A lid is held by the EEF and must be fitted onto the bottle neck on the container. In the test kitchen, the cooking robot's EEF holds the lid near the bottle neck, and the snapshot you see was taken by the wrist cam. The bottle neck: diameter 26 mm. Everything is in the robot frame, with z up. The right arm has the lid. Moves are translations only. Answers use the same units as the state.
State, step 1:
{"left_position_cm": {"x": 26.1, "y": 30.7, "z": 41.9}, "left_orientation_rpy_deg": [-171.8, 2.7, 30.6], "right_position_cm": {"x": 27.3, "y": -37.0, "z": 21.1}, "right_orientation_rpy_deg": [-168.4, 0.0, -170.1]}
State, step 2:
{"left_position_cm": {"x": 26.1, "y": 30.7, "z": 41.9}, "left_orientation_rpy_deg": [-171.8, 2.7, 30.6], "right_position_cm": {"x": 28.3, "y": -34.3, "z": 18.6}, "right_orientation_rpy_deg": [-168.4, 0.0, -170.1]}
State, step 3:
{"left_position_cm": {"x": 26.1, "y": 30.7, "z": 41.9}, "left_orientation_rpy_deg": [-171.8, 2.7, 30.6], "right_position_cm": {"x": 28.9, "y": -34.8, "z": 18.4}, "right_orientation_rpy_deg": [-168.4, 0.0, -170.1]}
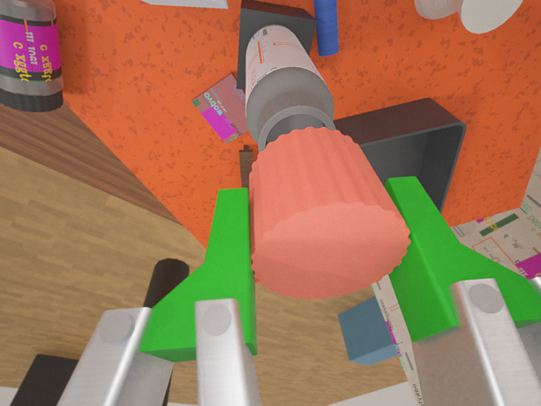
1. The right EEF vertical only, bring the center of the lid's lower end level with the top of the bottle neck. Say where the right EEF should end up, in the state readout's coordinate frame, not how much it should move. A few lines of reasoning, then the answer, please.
Now at {"x": 28.9, "y": -34.8, "z": 18.4}
Move by {"x": 0.0, "y": 0.0, "z": -1.9}
x: 28.9 + 0.0 = 28.9
y: -34.8 + 0.0 = -34.8
z: 18.4 - 1.9 = 16.5
Answer: {"x": 28.9, "y": -34.8, "z": 16.5}
